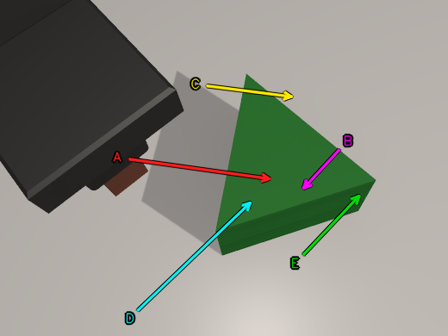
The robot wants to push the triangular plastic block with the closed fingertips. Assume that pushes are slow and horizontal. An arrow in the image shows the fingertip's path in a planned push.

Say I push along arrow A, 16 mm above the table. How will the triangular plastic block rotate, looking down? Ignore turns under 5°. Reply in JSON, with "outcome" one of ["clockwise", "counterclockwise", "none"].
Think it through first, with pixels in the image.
The push goes from [129, 159] to [269, 178].
In the image, it goes mostly right.
The center of mass is at [277, 175].
The push's line passes through the center of mass.
Pushing right, through the center of mass, slides it with almost no turn.
Answer: {"outcome": "none"}
